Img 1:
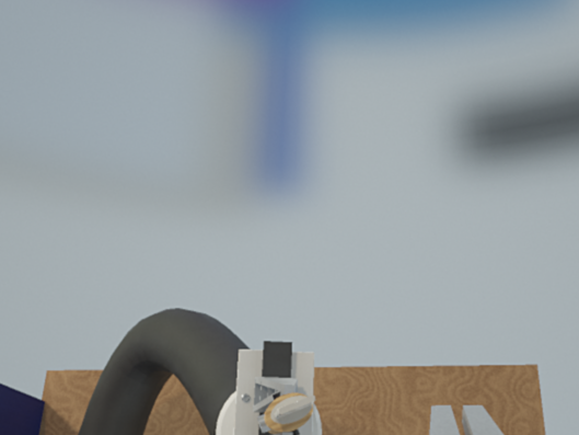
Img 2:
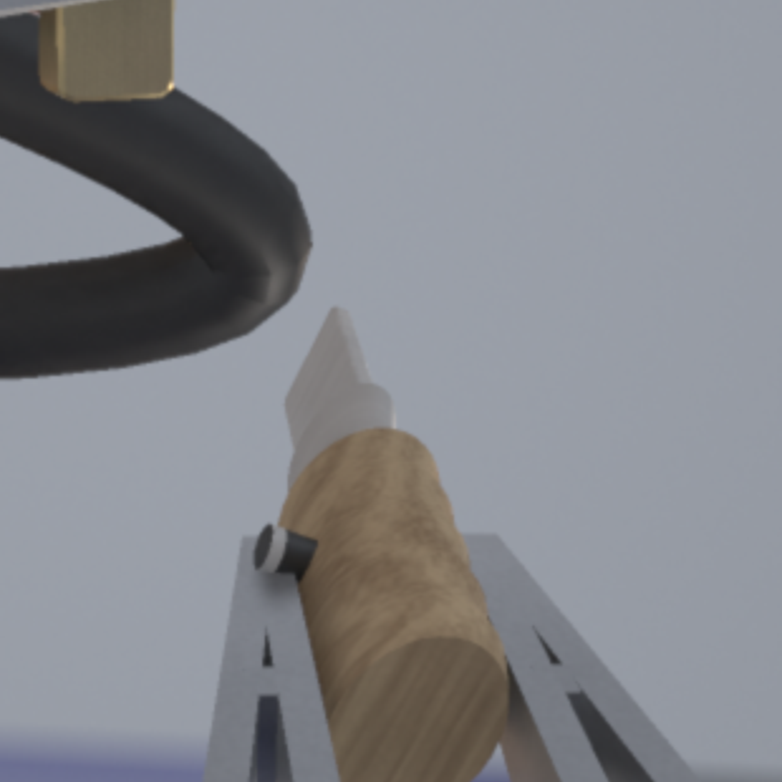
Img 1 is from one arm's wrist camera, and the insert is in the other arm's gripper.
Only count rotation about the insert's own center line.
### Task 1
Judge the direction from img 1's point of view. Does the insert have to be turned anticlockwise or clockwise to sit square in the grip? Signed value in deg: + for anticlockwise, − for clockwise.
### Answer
-23
